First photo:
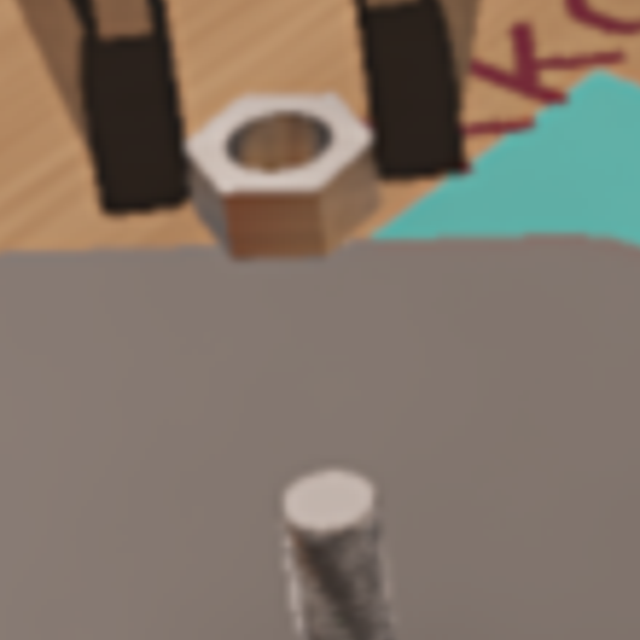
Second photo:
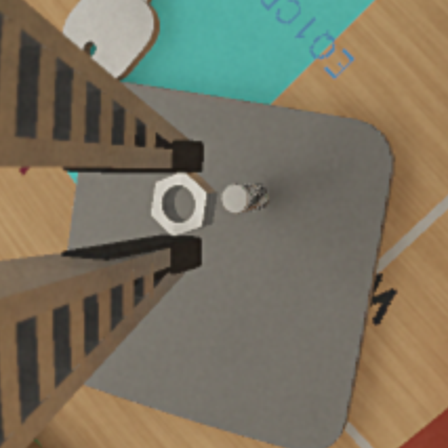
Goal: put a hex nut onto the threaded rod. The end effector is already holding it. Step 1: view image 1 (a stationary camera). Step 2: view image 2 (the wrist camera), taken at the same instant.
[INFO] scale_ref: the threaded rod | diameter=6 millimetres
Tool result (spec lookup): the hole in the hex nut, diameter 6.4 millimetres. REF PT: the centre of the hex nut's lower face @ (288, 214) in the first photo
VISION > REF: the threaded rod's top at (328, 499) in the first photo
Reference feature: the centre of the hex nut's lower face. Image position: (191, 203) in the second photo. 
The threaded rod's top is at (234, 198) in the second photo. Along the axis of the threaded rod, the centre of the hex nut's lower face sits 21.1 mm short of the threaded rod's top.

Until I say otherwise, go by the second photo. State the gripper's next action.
It's lined up and straight, so push it straight on.
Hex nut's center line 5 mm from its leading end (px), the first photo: (278, 143)
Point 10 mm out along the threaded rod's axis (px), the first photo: (309, 366)
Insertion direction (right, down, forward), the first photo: [0.11, 0.85, 0.51]
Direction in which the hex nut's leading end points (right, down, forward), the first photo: [0.11, 0.85, 0.51]
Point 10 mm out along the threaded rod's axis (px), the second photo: (215, 200)
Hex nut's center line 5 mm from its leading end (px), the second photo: (178, 204)
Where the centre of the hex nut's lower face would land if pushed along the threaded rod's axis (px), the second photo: (235, 198)
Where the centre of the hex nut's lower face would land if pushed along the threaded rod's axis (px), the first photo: (328, 501)
